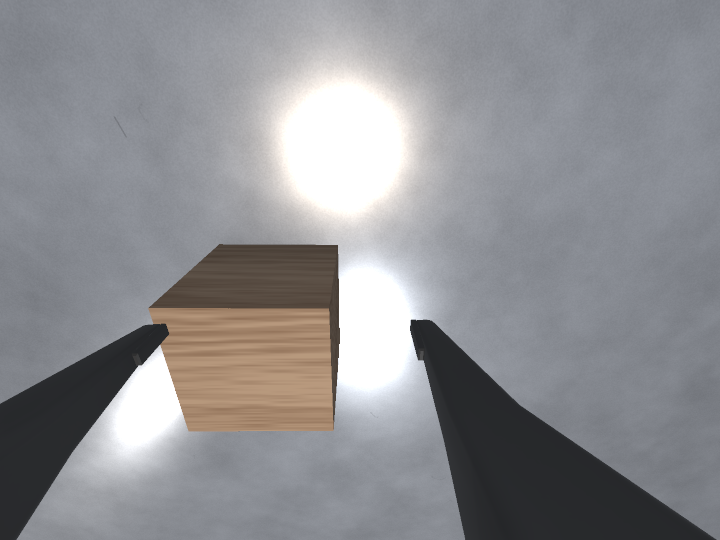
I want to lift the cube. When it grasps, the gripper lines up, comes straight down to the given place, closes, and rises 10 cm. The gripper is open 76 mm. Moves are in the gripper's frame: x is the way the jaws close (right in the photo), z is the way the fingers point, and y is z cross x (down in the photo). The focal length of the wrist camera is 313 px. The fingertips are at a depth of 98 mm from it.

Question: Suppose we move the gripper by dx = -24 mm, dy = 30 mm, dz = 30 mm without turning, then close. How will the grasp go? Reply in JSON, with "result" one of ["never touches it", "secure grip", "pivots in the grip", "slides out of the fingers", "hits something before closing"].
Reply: {"result": "secure grip"}

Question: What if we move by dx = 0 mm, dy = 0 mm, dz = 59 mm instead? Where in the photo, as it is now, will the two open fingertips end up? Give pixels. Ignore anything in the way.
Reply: (234, 255) and (390, 253)

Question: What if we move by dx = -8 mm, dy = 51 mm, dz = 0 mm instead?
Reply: (182, 438) and (380, 434)

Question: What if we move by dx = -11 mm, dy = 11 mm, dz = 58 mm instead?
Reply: (214, 276) and (367, 274)

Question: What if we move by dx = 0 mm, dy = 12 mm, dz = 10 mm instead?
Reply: (193, 339) and (403, 335)

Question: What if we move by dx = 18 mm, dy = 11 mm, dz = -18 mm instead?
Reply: (207, 398) and (481, 393)

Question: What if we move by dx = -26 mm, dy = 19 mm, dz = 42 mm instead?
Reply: (170, 308) and (336, 305)

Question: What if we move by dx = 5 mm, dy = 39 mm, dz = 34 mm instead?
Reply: (241, 353) and (404, 350)
